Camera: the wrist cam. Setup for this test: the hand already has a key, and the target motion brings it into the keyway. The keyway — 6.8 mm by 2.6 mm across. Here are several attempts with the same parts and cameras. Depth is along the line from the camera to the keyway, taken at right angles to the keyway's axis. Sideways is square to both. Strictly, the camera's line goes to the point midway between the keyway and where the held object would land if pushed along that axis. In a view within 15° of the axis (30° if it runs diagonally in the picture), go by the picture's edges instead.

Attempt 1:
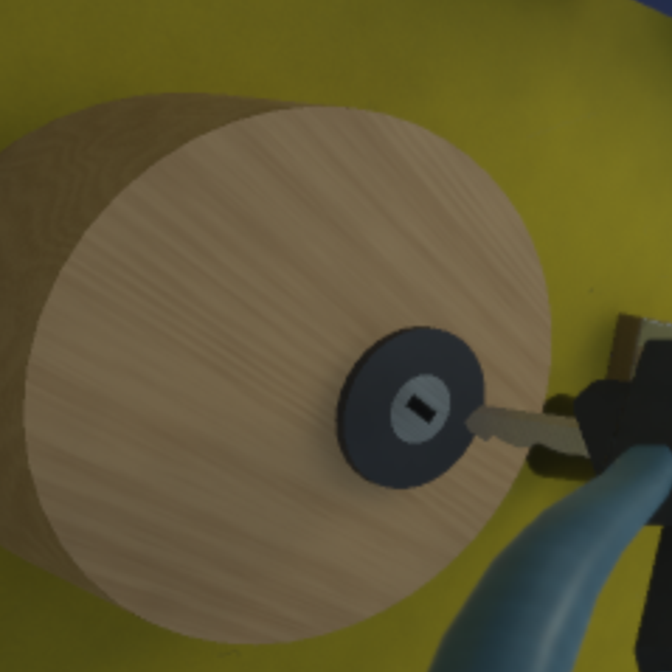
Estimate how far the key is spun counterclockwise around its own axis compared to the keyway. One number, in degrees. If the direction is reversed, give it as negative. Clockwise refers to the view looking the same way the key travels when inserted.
-25
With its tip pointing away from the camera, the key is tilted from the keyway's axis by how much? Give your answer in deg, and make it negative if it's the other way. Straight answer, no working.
+1
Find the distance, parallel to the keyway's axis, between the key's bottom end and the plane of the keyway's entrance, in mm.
10.0 mm

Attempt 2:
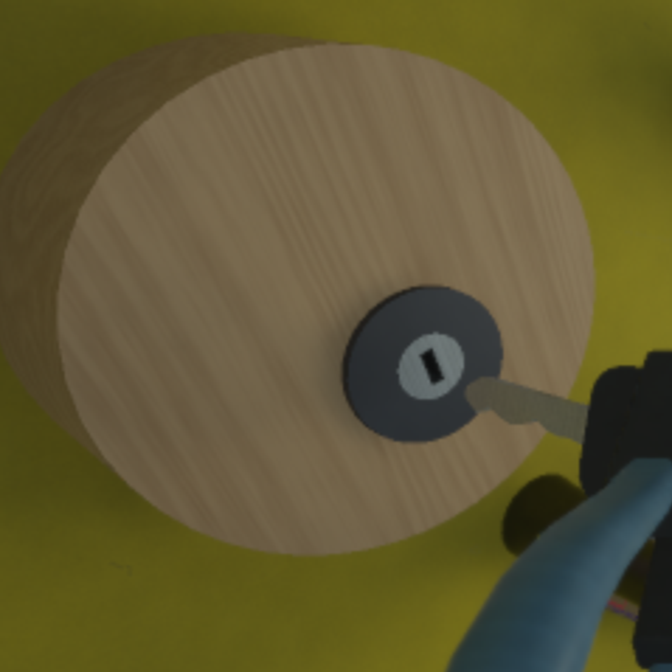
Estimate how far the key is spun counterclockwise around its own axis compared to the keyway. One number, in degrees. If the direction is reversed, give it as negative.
-30
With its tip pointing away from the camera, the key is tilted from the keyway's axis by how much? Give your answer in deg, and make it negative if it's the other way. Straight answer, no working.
-9
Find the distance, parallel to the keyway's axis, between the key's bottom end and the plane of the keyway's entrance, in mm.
11.5 mm

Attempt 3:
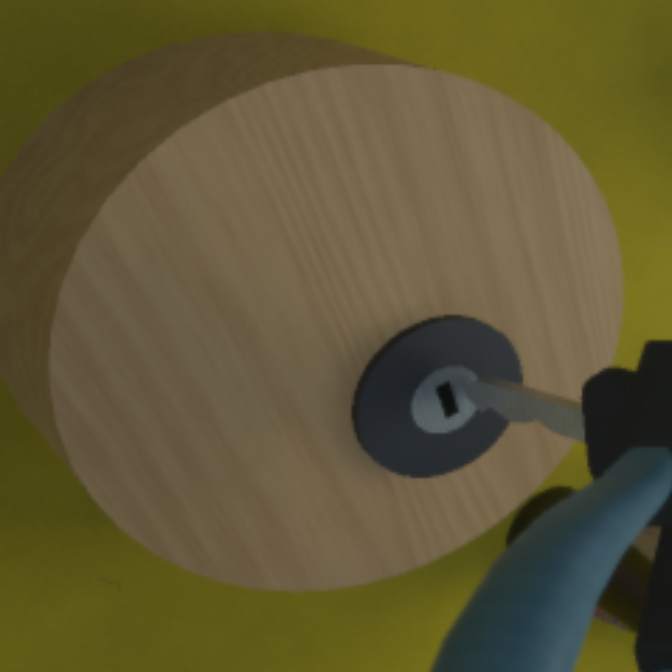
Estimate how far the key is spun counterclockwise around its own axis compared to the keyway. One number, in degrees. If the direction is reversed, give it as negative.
-9
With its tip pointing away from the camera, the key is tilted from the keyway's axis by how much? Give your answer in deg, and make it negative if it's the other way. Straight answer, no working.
-6
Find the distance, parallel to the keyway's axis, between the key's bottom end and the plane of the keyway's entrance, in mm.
0.5 mm

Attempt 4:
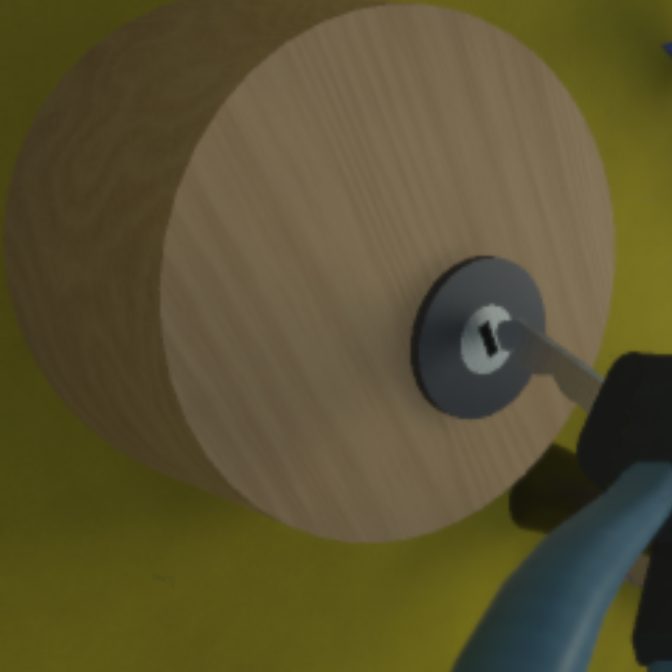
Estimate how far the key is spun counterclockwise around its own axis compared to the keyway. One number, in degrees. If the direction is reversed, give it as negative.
-34
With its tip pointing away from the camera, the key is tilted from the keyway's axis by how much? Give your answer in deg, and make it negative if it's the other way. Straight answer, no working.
+3
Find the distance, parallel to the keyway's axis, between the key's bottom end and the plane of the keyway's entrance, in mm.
1.8 mm
